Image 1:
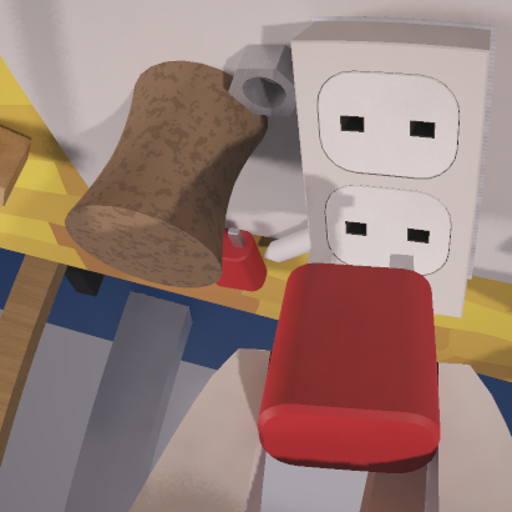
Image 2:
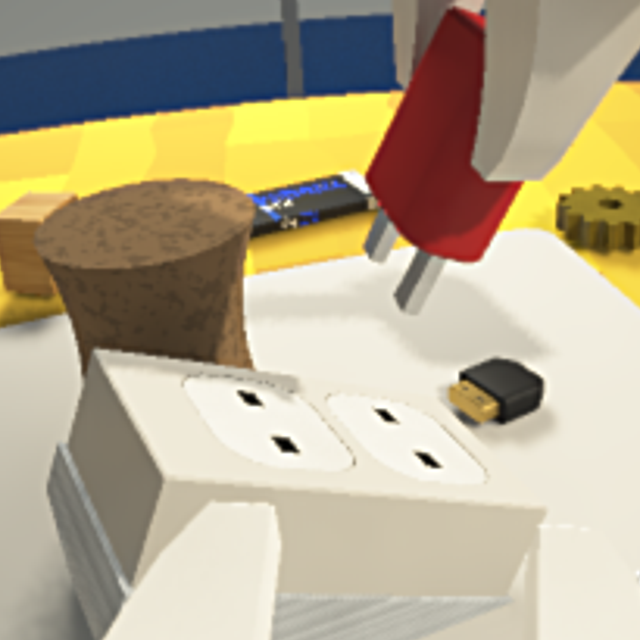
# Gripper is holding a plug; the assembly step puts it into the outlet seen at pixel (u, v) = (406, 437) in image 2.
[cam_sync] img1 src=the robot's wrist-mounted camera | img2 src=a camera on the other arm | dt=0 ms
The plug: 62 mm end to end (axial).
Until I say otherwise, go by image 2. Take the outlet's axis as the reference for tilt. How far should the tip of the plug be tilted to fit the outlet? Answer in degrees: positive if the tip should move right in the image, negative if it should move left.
+6°

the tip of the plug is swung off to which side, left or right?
left

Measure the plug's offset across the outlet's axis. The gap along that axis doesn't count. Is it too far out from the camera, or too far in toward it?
Too far in toward the camera, 13.4 mm.

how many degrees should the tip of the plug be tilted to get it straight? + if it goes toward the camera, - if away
+9°

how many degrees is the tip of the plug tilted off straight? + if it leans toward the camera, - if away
-9°

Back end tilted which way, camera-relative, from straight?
Toward the camera.

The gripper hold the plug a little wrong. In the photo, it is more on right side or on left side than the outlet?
Left side

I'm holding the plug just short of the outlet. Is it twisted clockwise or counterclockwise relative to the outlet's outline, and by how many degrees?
Clockwise, 4 degrees.

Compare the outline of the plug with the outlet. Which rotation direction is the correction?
Counterclockwise

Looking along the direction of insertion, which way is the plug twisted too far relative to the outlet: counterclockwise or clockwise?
clockwise
